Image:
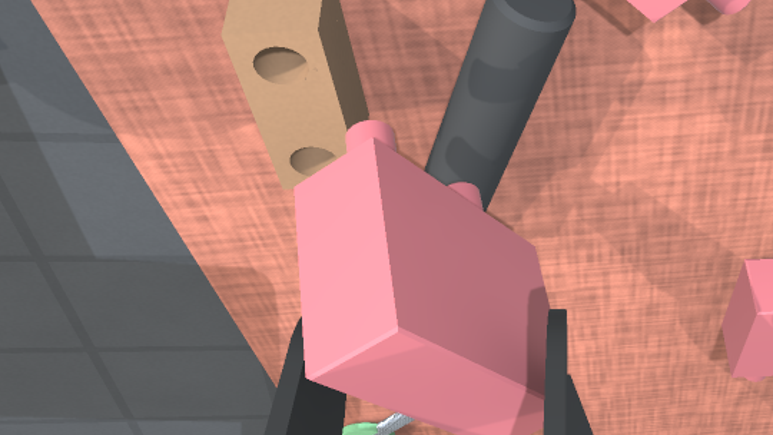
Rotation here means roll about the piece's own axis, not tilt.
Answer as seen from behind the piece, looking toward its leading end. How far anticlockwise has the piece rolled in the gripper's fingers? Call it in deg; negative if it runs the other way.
32
